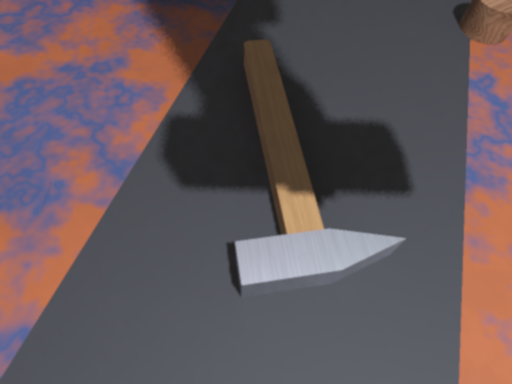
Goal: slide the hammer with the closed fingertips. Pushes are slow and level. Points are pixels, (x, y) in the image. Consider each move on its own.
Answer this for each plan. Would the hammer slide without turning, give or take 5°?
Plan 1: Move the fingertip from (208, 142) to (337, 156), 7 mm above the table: No
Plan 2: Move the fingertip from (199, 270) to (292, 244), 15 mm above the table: Yes
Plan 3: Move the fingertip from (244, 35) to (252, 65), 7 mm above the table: Yes
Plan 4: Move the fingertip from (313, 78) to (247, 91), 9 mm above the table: No
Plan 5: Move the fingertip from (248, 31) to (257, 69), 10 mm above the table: Yes
